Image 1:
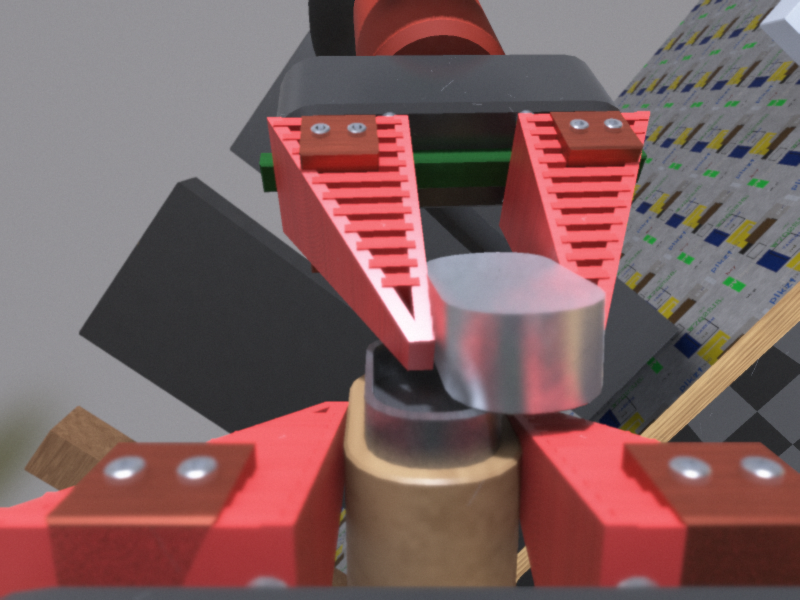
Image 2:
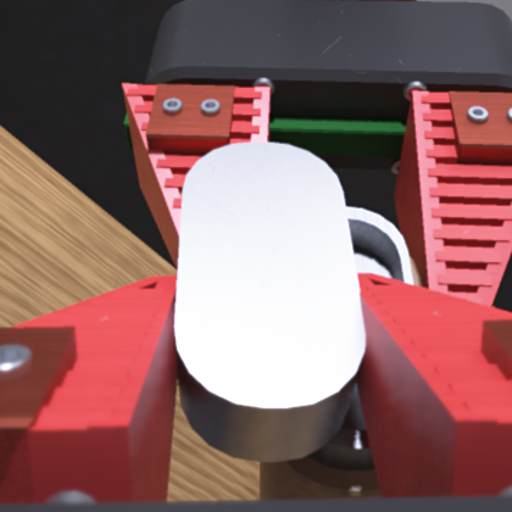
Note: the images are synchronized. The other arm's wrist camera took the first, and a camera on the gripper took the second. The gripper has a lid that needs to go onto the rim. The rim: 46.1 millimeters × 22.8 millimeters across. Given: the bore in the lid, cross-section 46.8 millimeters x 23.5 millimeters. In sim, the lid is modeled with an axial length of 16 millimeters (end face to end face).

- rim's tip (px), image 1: (426, 368)
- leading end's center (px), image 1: (503, 358)
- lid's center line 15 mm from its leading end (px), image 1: (502, 281)
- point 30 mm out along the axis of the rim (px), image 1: (428, 205)
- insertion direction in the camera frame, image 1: [0.00, 0.97, 0.23]
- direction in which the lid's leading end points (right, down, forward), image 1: [0.05, 0.96, 0.27]
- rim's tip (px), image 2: (348, 311)
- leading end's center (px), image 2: (260, 314)
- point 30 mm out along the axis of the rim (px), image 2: (366, 190)
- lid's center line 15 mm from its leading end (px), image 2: (266, 256)
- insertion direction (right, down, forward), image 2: [0.03, 0.70, 0.71]
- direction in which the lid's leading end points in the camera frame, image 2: [-0.03, 0.73, 0.69]
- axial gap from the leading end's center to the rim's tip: 1.3 mm
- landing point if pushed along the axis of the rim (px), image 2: (260, 318)
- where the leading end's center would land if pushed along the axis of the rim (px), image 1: (502, 365)
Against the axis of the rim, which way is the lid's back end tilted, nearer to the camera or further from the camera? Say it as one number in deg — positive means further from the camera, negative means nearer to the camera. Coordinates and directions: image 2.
2
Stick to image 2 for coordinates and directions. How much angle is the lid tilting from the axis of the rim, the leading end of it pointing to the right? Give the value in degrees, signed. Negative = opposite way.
-3
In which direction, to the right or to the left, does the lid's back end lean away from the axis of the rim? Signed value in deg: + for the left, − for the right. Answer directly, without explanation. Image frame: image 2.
-3
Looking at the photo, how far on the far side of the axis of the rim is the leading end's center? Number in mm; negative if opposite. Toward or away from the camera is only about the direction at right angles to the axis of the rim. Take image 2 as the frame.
-3.0
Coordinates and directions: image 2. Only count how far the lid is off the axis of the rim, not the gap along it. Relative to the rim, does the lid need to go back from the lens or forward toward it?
Back from the lens, 3.0 mm.
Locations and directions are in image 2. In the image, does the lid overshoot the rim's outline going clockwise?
No.
